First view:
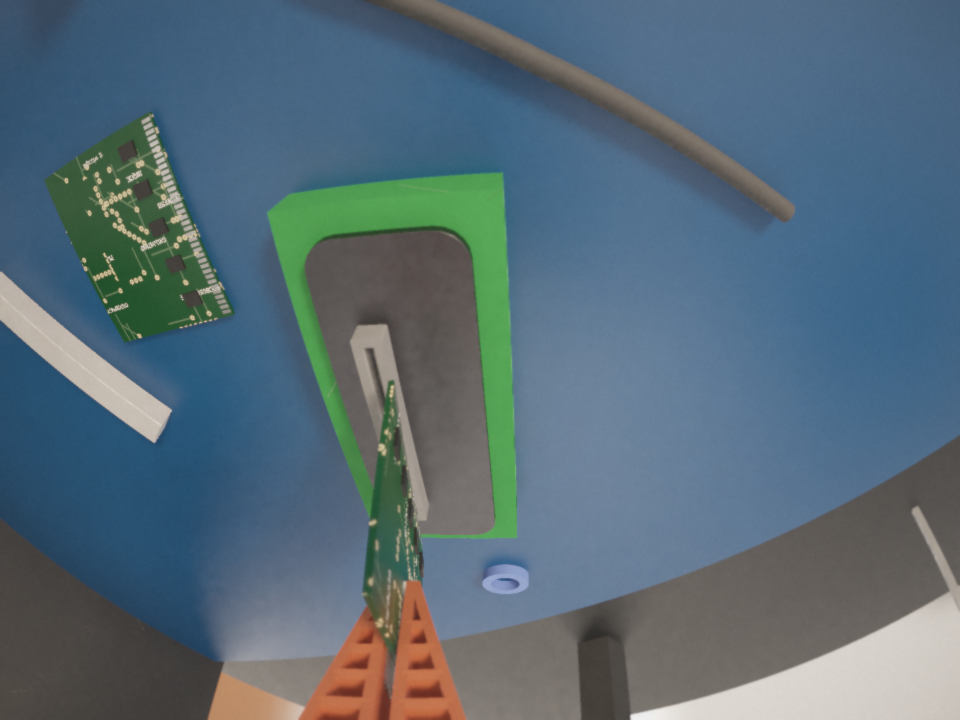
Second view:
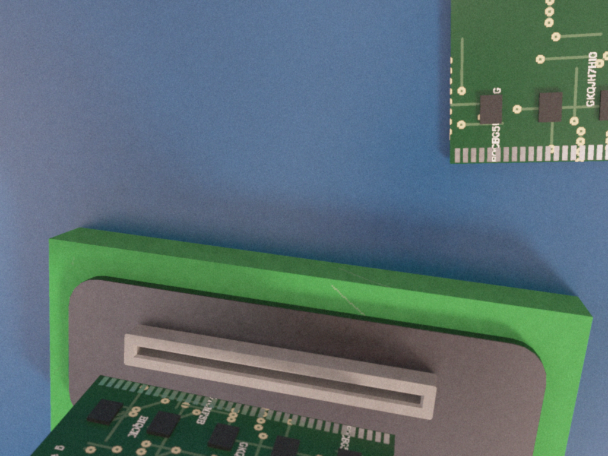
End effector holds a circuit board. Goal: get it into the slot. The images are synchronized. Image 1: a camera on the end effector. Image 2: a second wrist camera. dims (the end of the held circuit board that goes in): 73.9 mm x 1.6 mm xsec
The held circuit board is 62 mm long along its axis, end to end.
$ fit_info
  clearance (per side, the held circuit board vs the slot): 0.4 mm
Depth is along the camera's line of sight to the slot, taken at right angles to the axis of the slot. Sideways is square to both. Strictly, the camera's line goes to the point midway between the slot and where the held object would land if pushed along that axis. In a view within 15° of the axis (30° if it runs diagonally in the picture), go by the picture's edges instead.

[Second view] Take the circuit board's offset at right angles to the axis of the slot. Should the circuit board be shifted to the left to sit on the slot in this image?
No
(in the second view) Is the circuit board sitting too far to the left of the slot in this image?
Yes
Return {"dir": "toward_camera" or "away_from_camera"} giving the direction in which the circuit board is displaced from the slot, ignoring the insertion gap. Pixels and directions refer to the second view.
{"dir": "away_from_camera"}
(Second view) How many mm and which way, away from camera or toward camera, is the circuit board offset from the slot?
6.5 mm away from the camera.
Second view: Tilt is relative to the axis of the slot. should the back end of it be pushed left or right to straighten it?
left
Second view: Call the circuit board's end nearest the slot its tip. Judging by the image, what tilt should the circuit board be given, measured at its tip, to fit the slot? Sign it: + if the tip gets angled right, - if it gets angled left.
5°
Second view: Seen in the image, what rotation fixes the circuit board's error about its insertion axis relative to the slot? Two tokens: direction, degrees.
anticlockwise 3
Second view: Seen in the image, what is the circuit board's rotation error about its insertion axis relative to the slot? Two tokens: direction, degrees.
clockwise 3
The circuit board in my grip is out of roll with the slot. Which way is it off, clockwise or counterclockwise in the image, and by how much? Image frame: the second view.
Clockwise, by 3°.
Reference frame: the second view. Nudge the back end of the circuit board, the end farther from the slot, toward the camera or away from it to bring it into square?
Toward the camera
